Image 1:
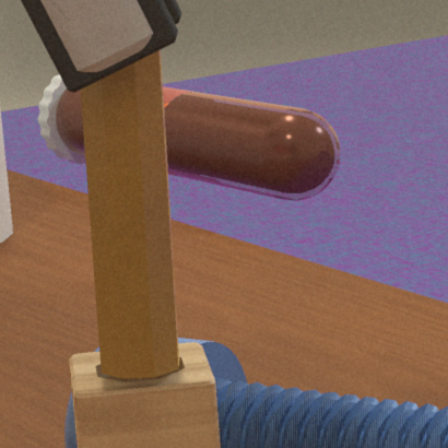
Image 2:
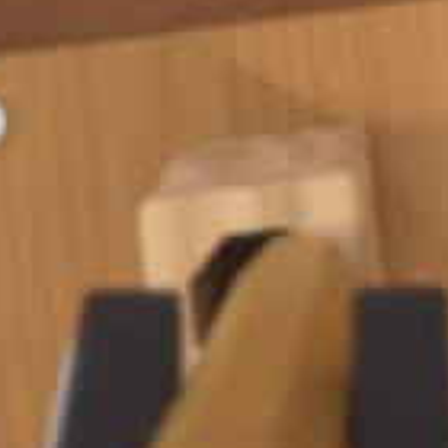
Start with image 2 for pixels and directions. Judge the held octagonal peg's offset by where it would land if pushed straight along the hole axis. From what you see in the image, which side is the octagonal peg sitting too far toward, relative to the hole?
The right
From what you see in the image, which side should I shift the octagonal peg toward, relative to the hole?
The left
